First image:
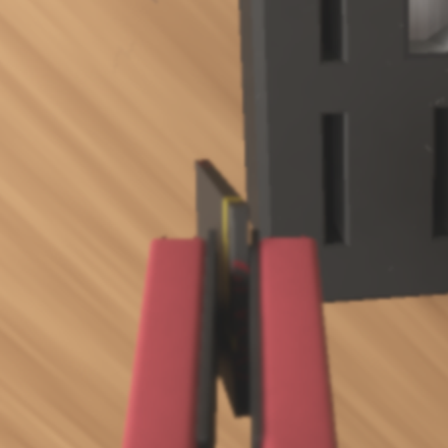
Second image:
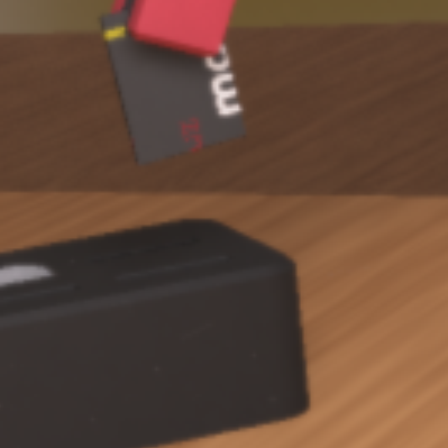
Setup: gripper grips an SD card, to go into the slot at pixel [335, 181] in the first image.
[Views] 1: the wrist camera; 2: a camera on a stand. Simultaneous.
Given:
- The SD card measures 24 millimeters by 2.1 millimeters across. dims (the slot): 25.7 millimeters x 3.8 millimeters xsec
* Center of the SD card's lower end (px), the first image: (203, 238)
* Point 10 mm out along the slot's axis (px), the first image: (346, 197)
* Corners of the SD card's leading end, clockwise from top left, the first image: (194, 159), (208, 158), (212, 316), (198, 317)
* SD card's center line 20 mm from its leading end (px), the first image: (224, 280)
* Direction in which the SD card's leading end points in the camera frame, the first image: [-0.18, -0.09, 0.98]
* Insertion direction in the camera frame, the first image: [-0.08, -0.20, 0.98]
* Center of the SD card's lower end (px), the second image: (191, 150)
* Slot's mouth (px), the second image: (175, 268)
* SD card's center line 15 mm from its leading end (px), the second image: (174, 81)
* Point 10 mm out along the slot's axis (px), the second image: (170, 224)
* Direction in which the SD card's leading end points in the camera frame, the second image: [0.25, 0.96, 0.11]
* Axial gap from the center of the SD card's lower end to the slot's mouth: 31 mm
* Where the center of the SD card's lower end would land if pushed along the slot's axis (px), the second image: (207, 293)
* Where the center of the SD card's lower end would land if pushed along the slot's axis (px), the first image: (198, 177)
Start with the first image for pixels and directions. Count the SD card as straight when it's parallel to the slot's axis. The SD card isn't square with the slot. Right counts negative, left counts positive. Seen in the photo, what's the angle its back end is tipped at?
-8°
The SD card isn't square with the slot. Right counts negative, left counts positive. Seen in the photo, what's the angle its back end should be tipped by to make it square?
8°
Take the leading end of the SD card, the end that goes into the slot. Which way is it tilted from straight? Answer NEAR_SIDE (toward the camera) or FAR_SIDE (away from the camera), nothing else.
FAR_SIDE
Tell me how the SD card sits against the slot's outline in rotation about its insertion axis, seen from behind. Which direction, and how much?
Clockwise, 2 degrees
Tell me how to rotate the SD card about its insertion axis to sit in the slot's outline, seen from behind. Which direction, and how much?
Counterclockwise, 2 degrees
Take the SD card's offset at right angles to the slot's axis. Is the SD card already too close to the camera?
Yes
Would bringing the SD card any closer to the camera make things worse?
Yes
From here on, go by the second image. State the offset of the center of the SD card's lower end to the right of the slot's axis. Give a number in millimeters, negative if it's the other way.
6
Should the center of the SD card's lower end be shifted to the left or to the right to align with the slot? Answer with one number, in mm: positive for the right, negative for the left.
-6
